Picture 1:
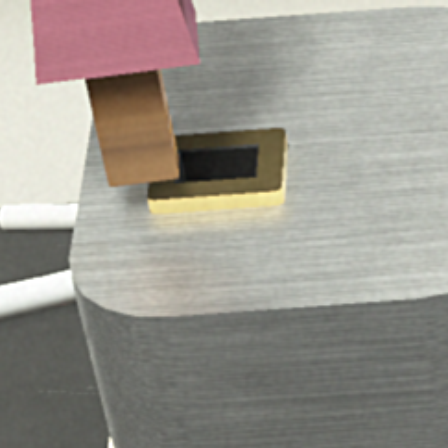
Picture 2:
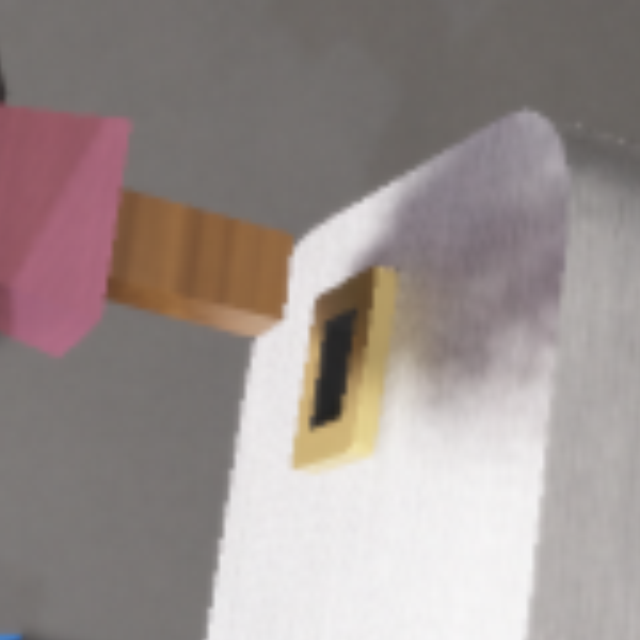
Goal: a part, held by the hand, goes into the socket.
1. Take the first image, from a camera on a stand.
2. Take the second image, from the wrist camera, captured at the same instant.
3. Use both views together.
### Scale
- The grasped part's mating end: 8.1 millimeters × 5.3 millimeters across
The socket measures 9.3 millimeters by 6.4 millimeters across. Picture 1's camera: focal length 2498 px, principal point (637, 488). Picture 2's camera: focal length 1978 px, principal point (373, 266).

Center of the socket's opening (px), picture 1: (217, 163)
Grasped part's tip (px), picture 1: (143, 170)
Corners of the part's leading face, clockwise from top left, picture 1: (110, 162), (176, 153), (177, 178), (110, 187)
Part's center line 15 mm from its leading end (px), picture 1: (120, 61)
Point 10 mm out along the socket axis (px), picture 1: (203, 93)
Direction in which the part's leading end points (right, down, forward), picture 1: [0.04, 0.73, 0.68]
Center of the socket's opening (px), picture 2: (332, 369)
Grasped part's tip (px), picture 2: (278, 287)
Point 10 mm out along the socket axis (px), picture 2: (223, 342)
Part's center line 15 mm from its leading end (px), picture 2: (116, 245)
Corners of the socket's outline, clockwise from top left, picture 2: (325, 324), (355, 309), (340, 416), (310, 428)
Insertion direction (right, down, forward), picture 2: [0.90, 0.24, 0.37]
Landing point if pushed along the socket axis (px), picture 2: (317, 297)
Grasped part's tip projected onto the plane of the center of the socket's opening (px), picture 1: (149, 197)
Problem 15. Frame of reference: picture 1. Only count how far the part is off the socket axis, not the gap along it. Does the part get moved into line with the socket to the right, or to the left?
right
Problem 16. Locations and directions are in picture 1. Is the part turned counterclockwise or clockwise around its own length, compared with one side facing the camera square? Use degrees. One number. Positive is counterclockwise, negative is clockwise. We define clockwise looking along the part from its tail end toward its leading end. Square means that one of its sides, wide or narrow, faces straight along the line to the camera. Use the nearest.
-6
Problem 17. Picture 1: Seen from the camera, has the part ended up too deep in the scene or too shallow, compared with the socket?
Too shallow
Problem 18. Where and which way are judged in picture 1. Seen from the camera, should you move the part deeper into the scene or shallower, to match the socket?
Deeper
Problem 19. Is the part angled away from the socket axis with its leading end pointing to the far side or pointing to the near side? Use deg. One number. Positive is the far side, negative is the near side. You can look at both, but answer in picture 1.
0
